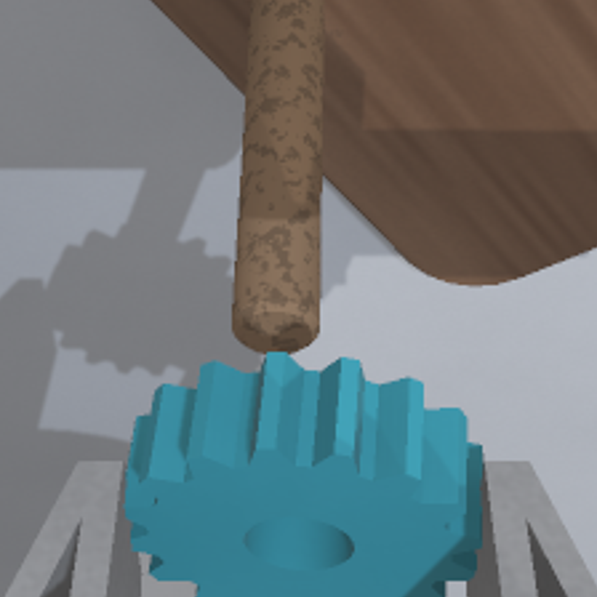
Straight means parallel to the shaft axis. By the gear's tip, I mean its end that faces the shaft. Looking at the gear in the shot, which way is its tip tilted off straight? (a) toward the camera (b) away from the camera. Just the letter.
a
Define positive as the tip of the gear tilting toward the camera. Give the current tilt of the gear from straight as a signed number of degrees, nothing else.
2
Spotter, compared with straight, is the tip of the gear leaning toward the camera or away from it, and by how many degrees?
Toward the camera, 2°
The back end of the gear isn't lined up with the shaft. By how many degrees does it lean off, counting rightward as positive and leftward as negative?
-4°
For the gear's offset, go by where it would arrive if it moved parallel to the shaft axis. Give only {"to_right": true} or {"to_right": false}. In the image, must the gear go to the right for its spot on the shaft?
{"to_right": false}
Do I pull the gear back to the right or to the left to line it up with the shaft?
left
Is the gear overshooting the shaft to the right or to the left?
right
